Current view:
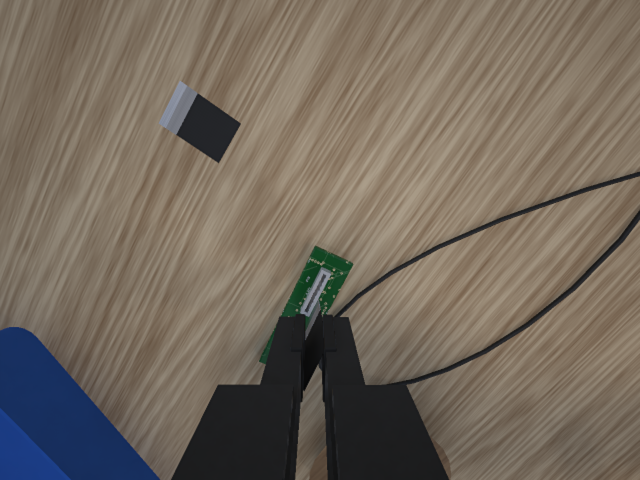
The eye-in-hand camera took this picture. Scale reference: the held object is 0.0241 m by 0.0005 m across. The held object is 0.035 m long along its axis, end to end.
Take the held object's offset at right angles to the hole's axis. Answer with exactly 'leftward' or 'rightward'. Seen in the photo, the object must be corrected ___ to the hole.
rightward
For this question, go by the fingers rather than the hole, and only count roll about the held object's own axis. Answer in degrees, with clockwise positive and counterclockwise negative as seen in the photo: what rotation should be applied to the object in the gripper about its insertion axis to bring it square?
-22.4°
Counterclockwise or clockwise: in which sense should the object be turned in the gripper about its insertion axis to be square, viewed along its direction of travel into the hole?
Counterclockwise
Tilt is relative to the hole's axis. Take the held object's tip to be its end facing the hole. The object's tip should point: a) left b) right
b
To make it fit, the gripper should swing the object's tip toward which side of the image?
Right
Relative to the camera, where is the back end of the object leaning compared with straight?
Away from the camera
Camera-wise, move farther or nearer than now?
Nearer
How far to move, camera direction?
10.5 mm toward the camera.
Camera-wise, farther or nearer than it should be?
Farther
